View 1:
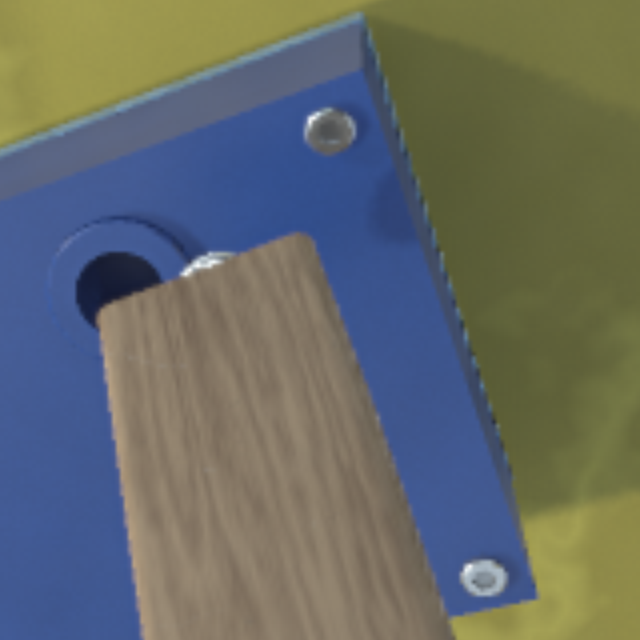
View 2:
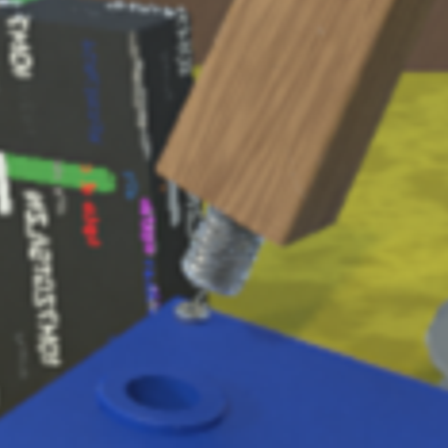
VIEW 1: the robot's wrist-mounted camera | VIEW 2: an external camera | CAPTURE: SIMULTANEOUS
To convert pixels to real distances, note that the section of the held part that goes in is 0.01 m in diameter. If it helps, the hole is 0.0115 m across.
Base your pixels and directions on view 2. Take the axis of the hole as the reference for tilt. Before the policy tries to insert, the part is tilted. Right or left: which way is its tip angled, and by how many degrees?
Left, 16 degrees
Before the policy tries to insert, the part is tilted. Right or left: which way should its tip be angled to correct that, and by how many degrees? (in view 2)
Right, 16 degrees
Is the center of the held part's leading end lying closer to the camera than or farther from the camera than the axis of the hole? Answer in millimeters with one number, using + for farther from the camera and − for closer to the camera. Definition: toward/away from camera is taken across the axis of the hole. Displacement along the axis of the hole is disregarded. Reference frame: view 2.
13.8
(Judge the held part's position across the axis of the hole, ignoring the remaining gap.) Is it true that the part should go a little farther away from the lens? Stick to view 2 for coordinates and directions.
No
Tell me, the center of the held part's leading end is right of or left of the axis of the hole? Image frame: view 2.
Right
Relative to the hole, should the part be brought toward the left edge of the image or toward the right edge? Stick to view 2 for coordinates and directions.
It should be brought toward the left edge.
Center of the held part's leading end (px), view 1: (219, 288)
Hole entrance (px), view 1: (120, 294)
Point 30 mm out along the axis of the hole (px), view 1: (77, 390)
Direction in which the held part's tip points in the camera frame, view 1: [0.02, -0.54, 0.84]
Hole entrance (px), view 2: (162, 393)
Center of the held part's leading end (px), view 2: (211, 278)
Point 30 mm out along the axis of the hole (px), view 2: (185, 209)
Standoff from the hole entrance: 13.7 mm
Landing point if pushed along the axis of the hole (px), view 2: (201, 357)
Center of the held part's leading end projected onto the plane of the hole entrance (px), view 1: (228, 251)
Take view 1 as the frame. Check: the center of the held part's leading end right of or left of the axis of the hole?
Right
